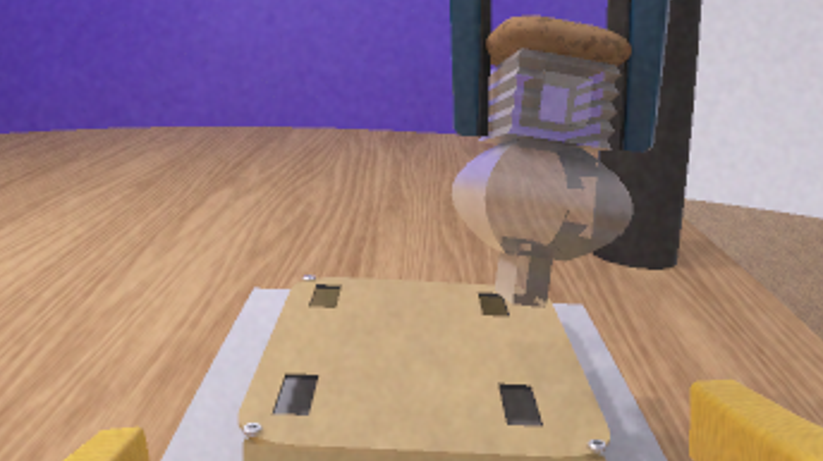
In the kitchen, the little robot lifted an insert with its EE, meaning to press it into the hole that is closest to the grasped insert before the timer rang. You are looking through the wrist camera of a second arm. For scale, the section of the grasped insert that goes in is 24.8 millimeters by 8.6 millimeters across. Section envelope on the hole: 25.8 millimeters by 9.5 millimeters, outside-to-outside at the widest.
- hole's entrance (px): (519, 404)
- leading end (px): (518, 299)
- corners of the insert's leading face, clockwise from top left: (495, 291), (524, 295), (544, 307), (512, 304)
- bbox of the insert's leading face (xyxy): [495, 291, 544, 307]
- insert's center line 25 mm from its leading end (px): (531, 203)
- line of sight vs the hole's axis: 65.2 degrees
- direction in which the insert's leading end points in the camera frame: [-0.11, 0.95, 0.30]
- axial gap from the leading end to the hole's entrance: 28 mm
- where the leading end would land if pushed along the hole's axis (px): (508, 398)
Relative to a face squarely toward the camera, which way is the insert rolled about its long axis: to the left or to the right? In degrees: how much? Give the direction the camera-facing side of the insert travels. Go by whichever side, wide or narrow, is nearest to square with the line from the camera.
12.6 degrees right
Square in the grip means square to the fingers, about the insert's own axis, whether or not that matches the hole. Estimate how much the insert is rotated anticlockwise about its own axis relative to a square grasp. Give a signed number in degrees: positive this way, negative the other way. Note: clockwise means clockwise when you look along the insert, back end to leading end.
29.1
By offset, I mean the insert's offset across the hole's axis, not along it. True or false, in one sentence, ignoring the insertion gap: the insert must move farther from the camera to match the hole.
False, it must not move farther from the camera.
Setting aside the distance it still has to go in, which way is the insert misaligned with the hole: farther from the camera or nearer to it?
Farther
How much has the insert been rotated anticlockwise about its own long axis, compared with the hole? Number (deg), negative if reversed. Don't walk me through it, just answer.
3.8
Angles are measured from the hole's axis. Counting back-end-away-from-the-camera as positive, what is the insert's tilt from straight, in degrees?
11.5 degrees
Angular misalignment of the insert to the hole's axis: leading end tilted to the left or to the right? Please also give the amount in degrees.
1.7 degrees left
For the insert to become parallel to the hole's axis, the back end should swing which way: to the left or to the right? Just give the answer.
left
